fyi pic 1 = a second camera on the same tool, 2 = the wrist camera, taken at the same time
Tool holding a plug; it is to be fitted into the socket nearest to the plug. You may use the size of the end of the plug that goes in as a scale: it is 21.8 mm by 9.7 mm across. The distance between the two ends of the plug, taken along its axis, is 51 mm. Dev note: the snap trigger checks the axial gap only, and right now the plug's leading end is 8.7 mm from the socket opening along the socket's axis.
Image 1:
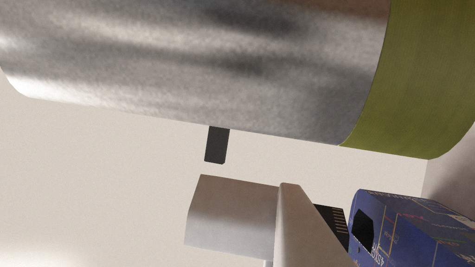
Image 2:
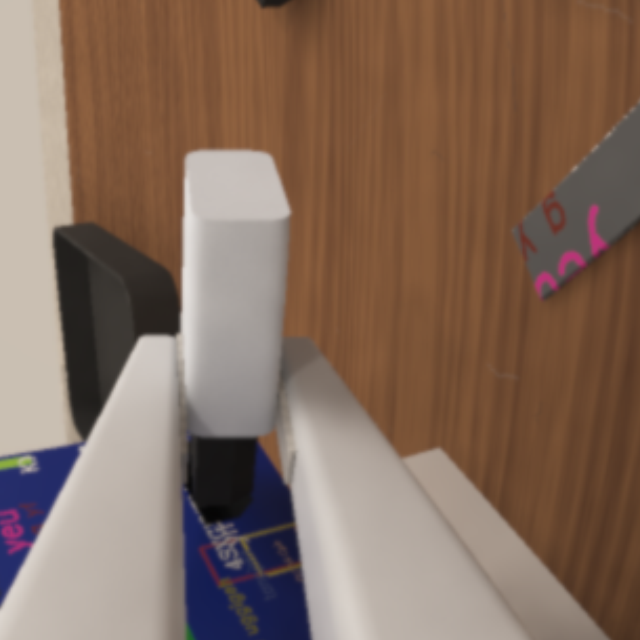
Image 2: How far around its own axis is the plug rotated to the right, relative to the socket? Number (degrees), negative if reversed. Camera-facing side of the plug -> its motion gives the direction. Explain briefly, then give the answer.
Across its tip, its midline runs from (191, 465) to (249, 464)
Matched to the socket, that would run from (193, 470) to (247, 459)
So it's rolled about 19° to the left
Answer: -19

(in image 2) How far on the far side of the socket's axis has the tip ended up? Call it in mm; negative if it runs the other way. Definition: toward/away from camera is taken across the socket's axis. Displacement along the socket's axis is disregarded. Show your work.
Image 2: tip at (220, 465), socket at (210, 478)
Image 1: tip at (342, 233), socket at (362, 228)
Let g be the gap along the axis, d the offset away from image 2's camera, and s the offset to the right in image 2
s ≈ 1.6 mm
In image 2 it looks 2.3 mm out along the axis: 0.74 g + 0.67 d = 2.3
In image 1 it looks 2.6 mm across the axis (down is positive): -0.63 d - 0.78 s = 2.6
Solving: g = 8.6 mm, d = -6.1 mm
Answer: -6.1

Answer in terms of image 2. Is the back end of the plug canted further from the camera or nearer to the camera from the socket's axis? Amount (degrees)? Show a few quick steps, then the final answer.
If it were straight, the plug would be seen about 49° from end-on
It's seen about 52° from end-on
Its back end leans 52 - 49 = 3° further from the camera, so its tip points nearer to the camera
Answer: 3° further

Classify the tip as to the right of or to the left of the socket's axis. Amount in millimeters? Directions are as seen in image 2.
1.6 mm right
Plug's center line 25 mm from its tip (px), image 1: (269, 220)
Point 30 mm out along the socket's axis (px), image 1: (278, 215)
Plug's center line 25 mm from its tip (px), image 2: (227, 338)
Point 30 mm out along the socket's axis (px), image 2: (219, 340)
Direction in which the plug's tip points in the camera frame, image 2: [0.00, 0.94, 0.35]
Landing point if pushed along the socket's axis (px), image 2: (217, 501)
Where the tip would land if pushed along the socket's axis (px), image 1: (368, 237)

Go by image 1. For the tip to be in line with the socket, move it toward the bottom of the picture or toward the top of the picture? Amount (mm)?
2.6 mm up

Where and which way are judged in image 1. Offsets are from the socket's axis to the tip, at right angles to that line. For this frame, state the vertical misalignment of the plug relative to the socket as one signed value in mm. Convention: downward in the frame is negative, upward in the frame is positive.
-2.6 mm
